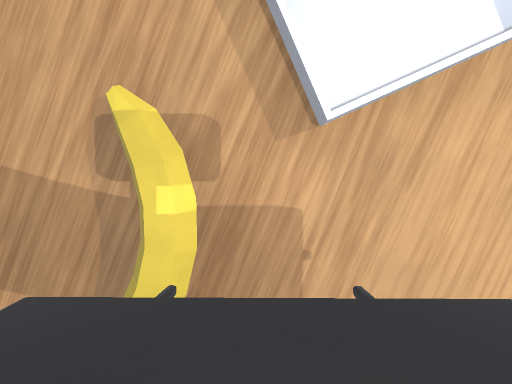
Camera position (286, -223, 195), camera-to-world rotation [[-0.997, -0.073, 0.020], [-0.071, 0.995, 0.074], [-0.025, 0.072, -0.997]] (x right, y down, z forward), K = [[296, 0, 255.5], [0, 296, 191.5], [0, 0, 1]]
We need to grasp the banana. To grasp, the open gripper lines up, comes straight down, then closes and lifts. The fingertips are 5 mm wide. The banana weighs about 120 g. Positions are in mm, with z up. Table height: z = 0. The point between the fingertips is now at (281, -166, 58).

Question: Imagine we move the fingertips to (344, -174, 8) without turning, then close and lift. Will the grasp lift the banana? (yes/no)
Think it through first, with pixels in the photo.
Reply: Open fingertips: (104, 238) and (233, 238)
Their height above the table: 8 mm
Way in: clear.
The fingers overlap it by 23 mm from their tips.
Width at the pads: 35 mm
Once gripped, the pads press on it about 5° from head-on.
Weight: about 120 g
Center of mass: (151, 241), 9 mm horizontally from the middle of where it's gripped
The pads can hold that.
Answer: yes
